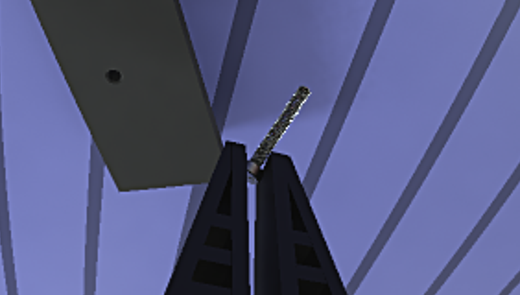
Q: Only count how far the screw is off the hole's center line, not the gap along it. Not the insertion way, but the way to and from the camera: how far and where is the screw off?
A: 8 mm too close to the camera
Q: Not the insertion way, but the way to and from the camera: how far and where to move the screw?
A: 8 mm farther from the camera
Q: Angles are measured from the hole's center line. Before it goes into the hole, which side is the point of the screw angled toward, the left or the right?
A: It's angled toward the right.
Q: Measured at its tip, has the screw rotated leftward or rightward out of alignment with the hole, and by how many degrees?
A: Rightward, 28°
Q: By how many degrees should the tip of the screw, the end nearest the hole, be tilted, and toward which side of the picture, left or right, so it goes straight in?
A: 28° to the left
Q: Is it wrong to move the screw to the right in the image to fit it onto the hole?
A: Yes
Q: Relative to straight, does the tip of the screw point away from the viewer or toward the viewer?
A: toward
